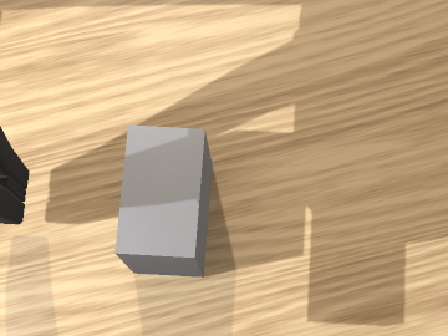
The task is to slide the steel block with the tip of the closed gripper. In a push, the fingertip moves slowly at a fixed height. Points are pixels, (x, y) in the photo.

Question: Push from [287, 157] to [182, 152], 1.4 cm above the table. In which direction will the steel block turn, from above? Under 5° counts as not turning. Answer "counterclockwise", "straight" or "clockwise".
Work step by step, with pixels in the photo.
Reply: In the photo, it goes mostly left.
The center of mass is at [167, 204]. Projected to the push's height, it's at [169, 208].
The push's line passes above the center of mass.
Pushing left, above the center of mass, turns it counterclockwise.
Answer: counterclockwise
